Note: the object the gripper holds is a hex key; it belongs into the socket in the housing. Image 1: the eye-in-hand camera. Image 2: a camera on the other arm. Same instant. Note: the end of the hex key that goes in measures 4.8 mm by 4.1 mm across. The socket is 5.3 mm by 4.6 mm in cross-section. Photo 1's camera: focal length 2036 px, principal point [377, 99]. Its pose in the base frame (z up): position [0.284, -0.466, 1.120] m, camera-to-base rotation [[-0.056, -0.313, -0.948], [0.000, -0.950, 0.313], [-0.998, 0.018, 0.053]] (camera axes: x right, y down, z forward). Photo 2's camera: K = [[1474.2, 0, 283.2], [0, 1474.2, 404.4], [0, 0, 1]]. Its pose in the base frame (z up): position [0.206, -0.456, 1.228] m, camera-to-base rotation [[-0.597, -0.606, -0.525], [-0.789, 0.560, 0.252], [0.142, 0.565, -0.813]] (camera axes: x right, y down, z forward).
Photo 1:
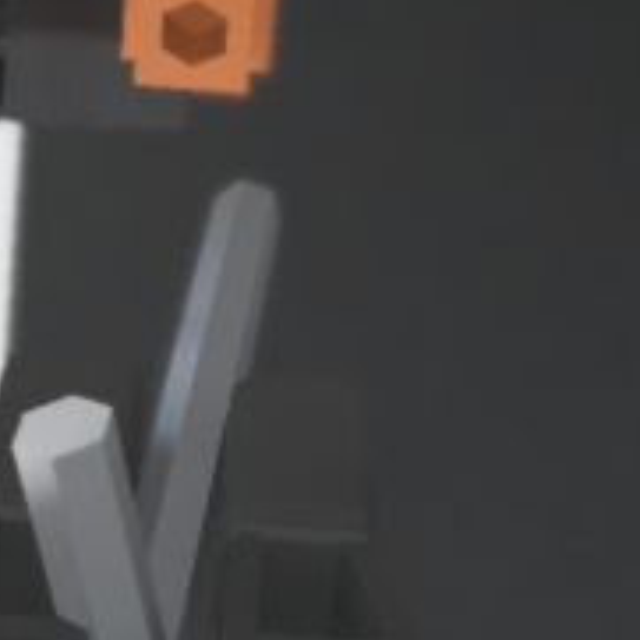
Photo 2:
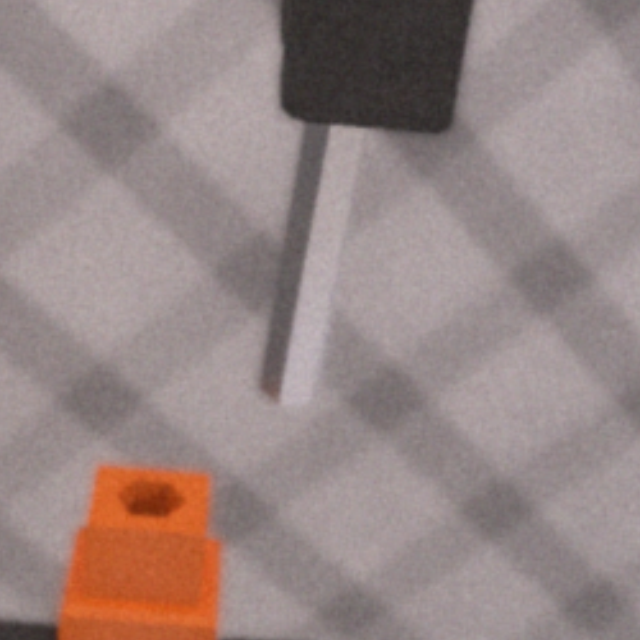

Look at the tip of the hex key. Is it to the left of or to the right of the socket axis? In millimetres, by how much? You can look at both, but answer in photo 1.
5.2 mm right
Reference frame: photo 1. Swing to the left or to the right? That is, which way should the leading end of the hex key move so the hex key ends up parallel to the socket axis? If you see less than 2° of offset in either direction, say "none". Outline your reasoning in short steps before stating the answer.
Leading end at [248, 206]
30 mm back along its center line: [184, 478]
If it were straight, that would be at [225, 462]
The difference has a component of 39.3 px to the left
At about 17.82 px/mm, that's 39.3 / 17.82 = 2.2 mm
Its tail end leans asin(2.2 / 30) = 4° that way, so its leading end points to the right
So: Left
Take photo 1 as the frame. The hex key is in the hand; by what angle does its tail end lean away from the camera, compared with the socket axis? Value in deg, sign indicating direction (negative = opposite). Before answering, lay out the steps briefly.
Leading end at [248, 206]
30 mm back along its center line: [184, 478]
If it were straight, that would be at [225, 462]
The difference has a component of 21.4 px further from the camera
At about 14.66 px/mm, that's 21.4 / 14.66 = 1.5 mm
Its tail end leans asin(1.5 / 30) = 3° that way, so its leading end points nearer to the camera
So: 3
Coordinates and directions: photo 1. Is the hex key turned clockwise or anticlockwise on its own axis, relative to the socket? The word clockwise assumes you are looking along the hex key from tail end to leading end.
Anticlockwise
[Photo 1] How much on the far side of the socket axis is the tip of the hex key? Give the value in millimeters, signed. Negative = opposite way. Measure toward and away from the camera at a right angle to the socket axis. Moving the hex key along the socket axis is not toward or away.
9.3
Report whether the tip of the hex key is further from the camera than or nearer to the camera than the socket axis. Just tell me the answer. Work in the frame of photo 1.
Further
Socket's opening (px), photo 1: [194, 33]
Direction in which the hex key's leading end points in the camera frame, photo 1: [0.06, -0.46, 0.88]
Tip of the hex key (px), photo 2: [286, 392]
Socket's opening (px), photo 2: [150, 498]
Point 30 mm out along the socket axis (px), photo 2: [179, 114]
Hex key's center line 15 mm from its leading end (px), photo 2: [320, 216]
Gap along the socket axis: 7.4 mm
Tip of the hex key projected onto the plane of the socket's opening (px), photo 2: [276, 473]
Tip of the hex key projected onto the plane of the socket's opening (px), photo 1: [252, 158]
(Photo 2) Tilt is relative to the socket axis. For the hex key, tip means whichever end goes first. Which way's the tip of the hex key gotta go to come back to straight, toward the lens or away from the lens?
Toward
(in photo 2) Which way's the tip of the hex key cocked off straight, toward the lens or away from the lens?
Away
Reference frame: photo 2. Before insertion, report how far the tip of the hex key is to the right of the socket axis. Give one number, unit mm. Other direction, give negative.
9.4
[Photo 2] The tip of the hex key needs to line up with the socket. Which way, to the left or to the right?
Left
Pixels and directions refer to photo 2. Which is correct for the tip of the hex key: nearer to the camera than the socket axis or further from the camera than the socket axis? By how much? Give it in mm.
5.1 mm further
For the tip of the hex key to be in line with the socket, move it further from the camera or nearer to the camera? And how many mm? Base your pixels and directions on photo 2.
5.1 mm nearer
